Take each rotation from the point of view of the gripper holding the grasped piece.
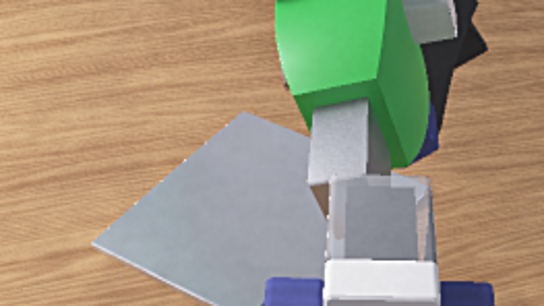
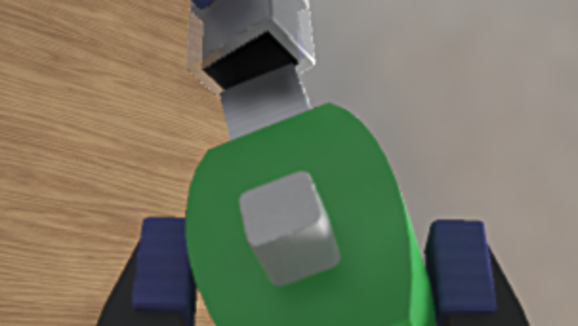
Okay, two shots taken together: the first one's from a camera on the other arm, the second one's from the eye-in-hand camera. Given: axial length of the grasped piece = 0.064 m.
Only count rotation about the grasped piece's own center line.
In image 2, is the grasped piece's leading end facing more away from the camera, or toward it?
Away
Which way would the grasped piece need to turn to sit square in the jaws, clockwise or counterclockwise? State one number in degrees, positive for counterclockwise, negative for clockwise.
-19
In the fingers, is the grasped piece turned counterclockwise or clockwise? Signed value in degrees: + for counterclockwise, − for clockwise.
+19
